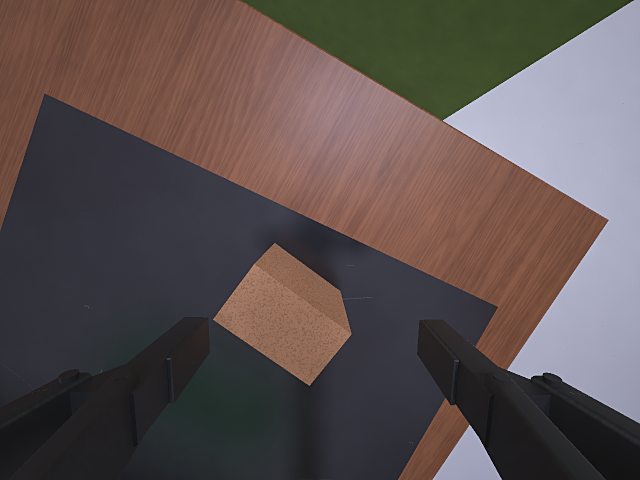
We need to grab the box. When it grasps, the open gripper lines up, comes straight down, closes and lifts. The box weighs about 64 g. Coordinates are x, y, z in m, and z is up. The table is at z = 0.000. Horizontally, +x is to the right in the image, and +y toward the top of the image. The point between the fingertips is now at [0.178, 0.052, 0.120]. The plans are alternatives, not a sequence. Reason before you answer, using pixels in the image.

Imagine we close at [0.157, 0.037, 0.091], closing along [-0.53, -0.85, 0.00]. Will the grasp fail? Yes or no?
Open fingertips: [235, 401] and [323, 266]
Their height above the table: 0.091 m
Way in: clear.
Between the pads: nothing. They close 0.009 m short of it.
Answer: Yes

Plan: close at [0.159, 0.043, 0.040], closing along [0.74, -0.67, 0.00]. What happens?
Open fingertips: [239, 253] and [336, 336]
Their height above the table: 0.040 m
Way in: clear.
The fingers overlap it by 0.042 m from their tips.
Width at the pads: 0.073 m
Once gripped, the pads press on it about 5° from head-on.
Weight: about 64 g
Center of mass: [289, 302], 0.003 m horizontally from the middle of where it's gripped
The pads can hold that.
Answer: It's held firmly, and lifts cleanly.

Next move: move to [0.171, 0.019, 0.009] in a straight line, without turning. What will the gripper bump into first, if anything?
Path of the gripper's tip: [314, 335] to [307, 310]
Height above the table: 0.120 m to 0.009 m
After 0.040 m, a finger hits the box at [228, 329].
Answer: The box
